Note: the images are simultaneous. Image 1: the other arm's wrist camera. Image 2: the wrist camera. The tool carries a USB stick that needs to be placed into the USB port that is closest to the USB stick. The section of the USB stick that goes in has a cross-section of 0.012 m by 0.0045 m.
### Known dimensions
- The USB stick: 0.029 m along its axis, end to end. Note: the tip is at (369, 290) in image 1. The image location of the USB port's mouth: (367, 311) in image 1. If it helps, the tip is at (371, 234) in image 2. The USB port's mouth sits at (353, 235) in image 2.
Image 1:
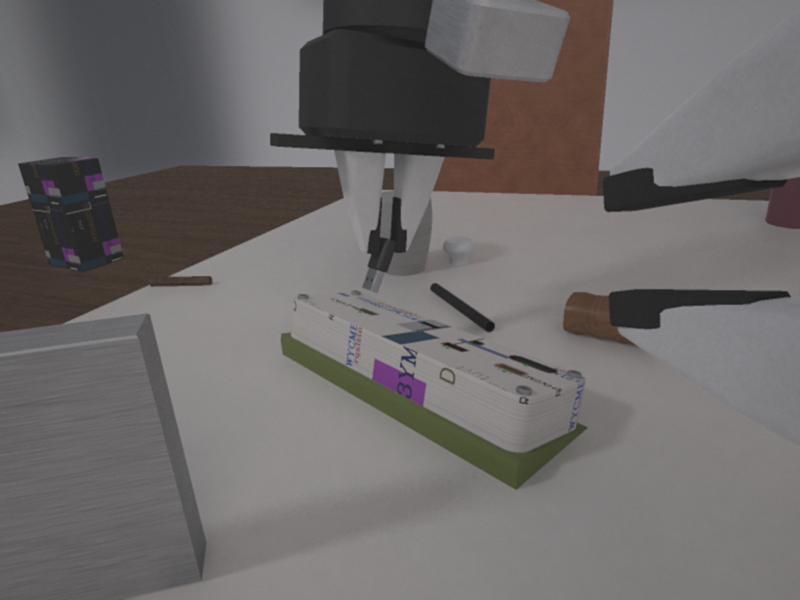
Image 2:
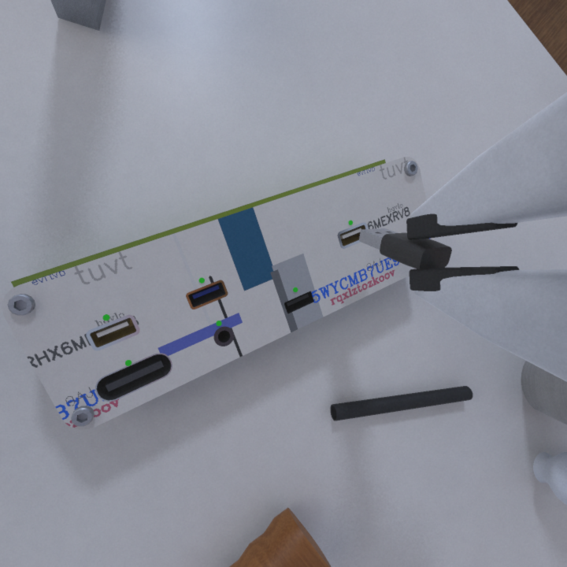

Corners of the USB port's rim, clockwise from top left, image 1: (356, 309), (363, 308), (378, 314), (371, 315)
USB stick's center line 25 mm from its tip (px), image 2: (424, 254)
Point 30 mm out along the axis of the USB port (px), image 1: (373, 258)
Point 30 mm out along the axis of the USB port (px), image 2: (405, 233)
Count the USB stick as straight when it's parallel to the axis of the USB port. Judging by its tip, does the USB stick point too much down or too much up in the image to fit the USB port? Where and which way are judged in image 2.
up
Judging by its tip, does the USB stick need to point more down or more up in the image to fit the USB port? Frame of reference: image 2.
down
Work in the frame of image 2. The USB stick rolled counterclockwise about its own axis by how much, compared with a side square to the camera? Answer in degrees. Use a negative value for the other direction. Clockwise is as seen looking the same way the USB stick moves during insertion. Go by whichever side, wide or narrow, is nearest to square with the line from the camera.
18
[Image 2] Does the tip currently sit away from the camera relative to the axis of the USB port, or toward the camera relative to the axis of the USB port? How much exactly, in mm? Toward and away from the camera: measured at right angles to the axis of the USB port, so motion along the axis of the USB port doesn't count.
0.0 mm
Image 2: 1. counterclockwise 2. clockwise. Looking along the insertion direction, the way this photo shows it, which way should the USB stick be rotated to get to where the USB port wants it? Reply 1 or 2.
1
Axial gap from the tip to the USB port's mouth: 12.0 mm
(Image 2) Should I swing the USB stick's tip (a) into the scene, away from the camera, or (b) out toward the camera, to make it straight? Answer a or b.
a
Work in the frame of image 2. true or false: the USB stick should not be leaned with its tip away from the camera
false
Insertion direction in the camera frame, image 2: [-0.37, -0.11, 0.92]
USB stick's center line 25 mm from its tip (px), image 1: (384, 247)
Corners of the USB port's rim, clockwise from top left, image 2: (339, 234), (364, 224), (367, 236), (342, 246)
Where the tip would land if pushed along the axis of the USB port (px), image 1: (367, 311)
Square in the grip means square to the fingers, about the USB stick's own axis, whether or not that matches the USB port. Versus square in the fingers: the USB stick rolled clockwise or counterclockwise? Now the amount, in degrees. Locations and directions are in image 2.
Counterclockwise, 1°
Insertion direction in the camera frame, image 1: [-0.13, 0.97, 0.22]
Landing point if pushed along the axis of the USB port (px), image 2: (353, 235)
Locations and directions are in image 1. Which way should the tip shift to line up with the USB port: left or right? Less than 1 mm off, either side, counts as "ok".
ok
